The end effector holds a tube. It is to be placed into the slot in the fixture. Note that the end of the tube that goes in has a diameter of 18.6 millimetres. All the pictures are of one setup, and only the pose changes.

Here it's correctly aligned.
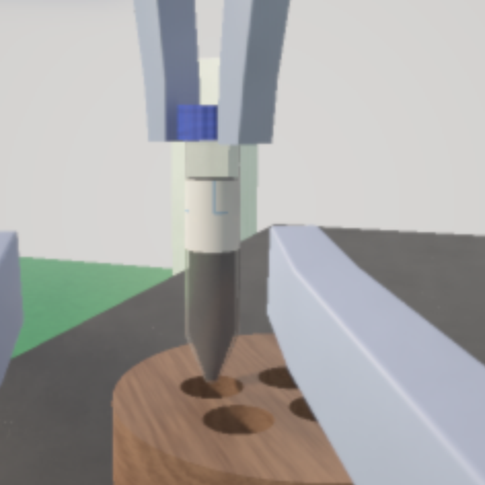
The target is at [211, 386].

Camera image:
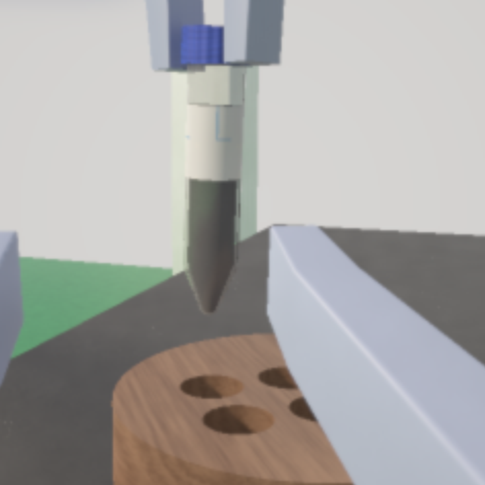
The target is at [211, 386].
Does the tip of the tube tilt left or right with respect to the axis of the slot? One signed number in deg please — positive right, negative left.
-1.7

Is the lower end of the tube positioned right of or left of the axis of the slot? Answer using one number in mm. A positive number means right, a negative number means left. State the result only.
-1.1
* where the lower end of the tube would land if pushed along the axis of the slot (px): [208, 387]
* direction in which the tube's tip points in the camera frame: [-0.04, 0.99, 0.16]

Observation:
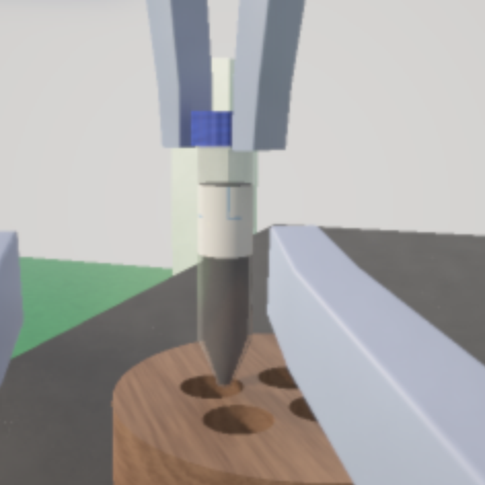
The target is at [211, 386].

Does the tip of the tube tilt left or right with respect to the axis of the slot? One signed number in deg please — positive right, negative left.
0.0

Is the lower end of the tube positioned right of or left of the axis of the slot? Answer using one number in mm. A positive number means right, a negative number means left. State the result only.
4.5
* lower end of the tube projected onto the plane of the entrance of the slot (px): [224, 385]
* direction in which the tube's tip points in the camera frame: [-0.01, 0.99, 0.12]

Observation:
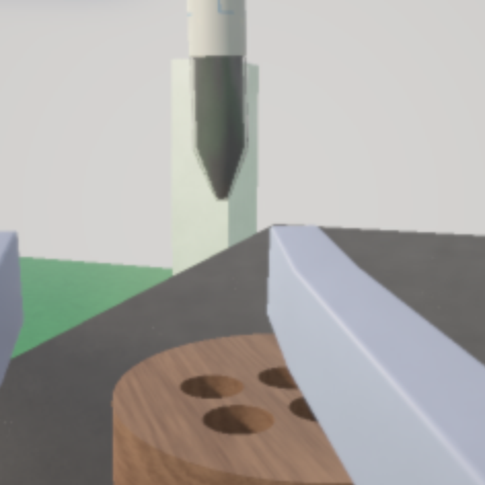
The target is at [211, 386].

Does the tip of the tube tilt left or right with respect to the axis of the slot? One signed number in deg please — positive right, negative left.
1.9

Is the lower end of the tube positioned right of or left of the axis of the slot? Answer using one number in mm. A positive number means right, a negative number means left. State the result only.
3.2
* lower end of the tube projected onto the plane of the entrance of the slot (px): [221, 387]
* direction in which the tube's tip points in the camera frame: [0.03, 0.98, 0.18]

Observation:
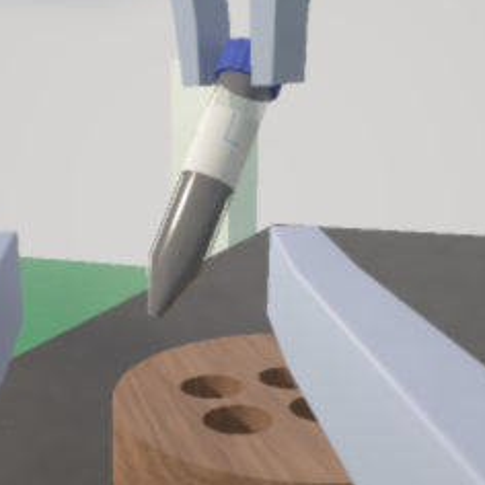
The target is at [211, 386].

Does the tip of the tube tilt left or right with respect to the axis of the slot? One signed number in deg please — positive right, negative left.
-21.2

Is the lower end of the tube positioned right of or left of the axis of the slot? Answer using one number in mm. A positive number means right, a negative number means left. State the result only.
-18.7
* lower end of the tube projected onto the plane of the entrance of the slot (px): [155, 409]
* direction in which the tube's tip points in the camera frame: [-0.35, 0.91, -0.22]

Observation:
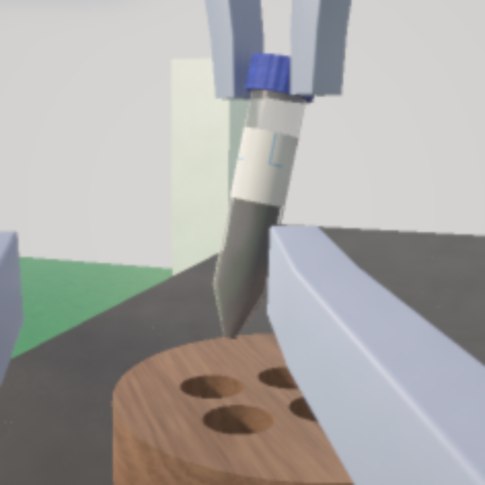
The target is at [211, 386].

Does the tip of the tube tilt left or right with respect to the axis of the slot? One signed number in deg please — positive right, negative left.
-11.1

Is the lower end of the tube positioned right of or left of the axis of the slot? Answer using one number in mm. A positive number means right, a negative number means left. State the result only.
6.2
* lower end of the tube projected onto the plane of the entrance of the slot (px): [229, 390]
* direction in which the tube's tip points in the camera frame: [-0.20, 0.98, 0.03]

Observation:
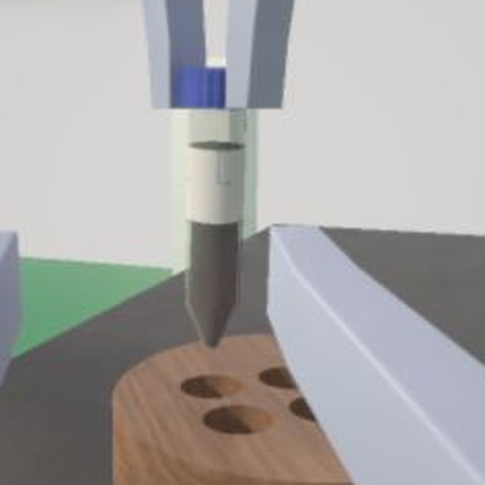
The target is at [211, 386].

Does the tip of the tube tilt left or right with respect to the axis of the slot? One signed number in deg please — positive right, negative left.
-1.2

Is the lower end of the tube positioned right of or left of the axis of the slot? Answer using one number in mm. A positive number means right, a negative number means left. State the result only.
-0.1
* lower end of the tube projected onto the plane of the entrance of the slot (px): [211, 386]
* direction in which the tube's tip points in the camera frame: [-0.03, 0.97, 0.24]
